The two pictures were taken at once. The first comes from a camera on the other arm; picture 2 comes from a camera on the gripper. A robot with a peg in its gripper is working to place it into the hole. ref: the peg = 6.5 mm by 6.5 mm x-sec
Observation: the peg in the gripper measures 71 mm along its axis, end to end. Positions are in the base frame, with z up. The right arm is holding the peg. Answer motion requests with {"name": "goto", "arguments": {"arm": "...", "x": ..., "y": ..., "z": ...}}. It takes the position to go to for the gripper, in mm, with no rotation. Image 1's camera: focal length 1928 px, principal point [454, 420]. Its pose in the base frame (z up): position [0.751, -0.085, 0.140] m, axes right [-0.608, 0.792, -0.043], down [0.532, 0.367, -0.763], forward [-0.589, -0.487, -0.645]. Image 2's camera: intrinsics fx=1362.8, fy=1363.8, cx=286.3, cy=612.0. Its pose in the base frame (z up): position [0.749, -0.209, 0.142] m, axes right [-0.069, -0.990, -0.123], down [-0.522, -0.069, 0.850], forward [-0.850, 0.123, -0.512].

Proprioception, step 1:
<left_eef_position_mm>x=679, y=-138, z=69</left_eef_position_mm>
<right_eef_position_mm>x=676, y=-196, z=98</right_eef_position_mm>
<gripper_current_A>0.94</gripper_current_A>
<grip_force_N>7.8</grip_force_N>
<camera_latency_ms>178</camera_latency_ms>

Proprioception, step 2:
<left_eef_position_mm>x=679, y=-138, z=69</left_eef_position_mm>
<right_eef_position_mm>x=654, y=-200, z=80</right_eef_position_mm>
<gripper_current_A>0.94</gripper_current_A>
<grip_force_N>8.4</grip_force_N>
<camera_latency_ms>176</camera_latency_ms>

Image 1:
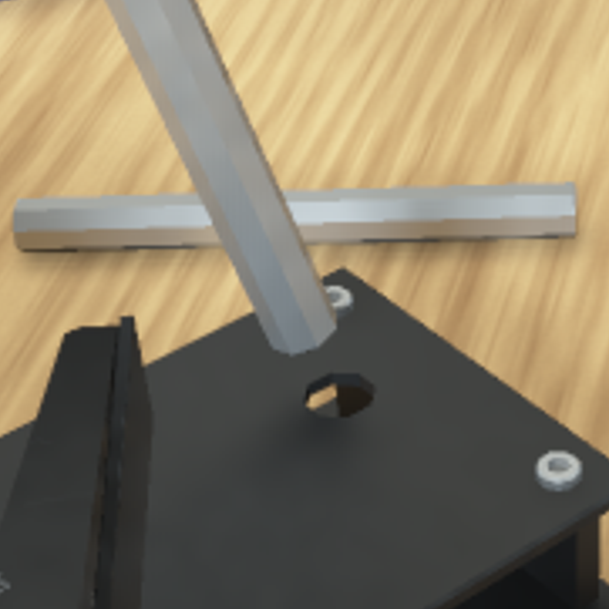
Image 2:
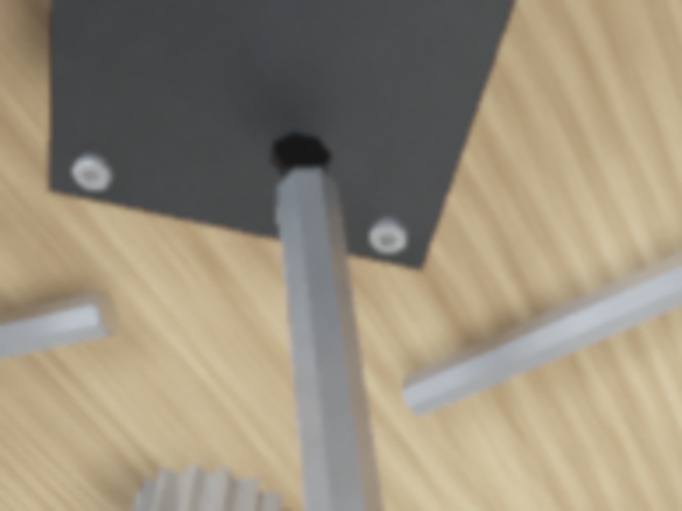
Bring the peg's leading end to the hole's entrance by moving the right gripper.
{"name": "goto", "arguments": {"arm": "right", "x": 652, "y": -198, "z": 72}}
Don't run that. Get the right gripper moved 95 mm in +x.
{"name": "goto", "arguments": {"arm": "right", "x": 749, "y": -200, "z": 80}}
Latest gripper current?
0.94 A
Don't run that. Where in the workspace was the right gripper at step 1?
x=676, y=-196, z=98
